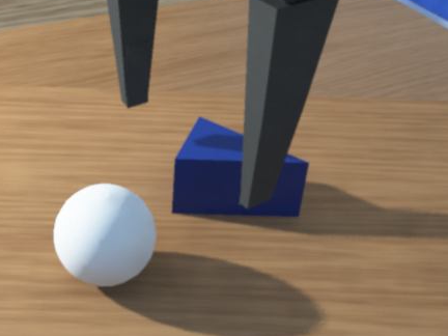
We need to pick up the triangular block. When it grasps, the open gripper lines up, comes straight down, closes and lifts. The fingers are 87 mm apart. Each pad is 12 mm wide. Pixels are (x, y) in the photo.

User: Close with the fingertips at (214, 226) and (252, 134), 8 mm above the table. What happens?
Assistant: It's held firmly, and lifts cleanly.
